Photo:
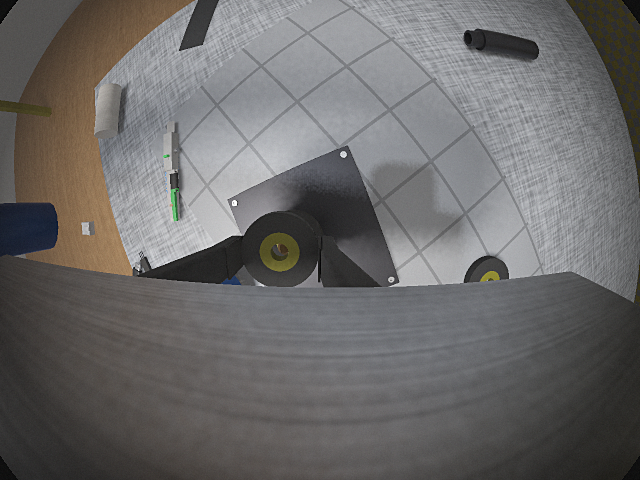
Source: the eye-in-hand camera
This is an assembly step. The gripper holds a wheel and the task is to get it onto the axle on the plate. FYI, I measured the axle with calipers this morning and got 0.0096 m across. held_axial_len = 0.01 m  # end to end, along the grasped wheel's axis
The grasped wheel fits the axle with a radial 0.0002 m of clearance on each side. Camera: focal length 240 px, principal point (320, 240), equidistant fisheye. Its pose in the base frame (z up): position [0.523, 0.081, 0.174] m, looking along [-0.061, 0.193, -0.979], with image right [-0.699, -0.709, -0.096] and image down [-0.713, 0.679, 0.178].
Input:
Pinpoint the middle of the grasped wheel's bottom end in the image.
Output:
(280, 247)

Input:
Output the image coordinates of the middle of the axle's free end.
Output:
(284, 248)

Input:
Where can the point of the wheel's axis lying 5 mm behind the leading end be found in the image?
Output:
(280, 250)

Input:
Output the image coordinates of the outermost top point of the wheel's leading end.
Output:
(279, 210)

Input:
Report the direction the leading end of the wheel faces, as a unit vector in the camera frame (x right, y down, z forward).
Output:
[-0.07, -0.22, 0.97]

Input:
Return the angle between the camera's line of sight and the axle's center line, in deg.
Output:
19

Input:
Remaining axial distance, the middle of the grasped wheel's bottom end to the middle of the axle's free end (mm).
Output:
5.7 mm

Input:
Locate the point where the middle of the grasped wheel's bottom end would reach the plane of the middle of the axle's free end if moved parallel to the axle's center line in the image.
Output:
(283, 245)

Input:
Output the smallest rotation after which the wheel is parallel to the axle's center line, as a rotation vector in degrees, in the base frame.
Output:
[-5, 9, 0]

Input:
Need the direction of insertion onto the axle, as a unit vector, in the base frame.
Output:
[0.00, 0.00, -1.00]

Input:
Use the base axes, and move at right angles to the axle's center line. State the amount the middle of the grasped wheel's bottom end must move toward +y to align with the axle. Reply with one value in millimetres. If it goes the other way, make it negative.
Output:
0.4

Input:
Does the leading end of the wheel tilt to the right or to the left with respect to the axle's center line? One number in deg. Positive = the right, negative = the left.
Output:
-10

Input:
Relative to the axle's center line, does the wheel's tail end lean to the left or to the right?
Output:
right
